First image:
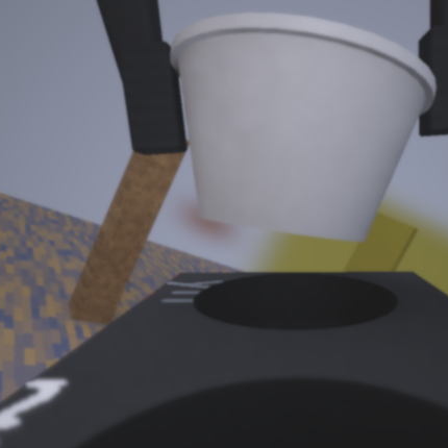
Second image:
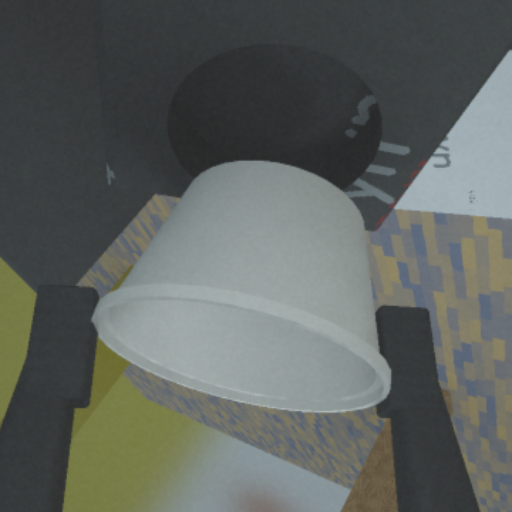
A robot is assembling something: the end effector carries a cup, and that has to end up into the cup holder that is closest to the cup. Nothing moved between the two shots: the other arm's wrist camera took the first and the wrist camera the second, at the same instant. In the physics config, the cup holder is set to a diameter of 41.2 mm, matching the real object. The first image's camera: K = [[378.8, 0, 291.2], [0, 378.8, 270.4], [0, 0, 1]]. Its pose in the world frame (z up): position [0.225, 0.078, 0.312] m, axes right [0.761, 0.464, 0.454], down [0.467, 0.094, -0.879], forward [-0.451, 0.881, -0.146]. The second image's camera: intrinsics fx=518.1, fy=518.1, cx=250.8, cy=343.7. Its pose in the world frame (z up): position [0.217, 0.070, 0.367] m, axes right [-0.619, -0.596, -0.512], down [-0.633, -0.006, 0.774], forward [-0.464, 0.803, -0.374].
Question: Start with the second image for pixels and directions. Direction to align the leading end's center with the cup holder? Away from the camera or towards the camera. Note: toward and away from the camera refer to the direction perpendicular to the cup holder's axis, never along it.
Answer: towards
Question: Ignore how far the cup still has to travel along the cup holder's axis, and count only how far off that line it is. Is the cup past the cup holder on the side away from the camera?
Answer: Yes
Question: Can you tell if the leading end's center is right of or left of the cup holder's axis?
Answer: right
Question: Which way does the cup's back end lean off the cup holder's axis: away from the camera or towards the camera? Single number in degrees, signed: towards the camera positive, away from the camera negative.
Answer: -2
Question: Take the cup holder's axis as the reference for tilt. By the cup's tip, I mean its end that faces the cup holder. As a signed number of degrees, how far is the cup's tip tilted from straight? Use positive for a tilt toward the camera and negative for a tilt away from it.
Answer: +2°
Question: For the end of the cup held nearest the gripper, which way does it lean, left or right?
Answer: left
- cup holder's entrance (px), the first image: (295, 294)
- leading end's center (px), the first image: (282, 228)
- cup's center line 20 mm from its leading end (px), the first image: (295, 136)
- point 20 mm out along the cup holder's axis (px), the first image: (294, 196)
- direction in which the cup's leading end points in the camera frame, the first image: [-0.14, 0.98, 0.14]
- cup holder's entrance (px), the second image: (273, 140)
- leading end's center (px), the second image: (273, 223)
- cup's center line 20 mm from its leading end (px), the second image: (251, 312)
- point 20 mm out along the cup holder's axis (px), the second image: (268, 226)
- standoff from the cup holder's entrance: 12.7 mm
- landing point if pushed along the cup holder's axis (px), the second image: (276, 173)
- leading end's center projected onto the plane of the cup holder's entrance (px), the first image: (283, 284)
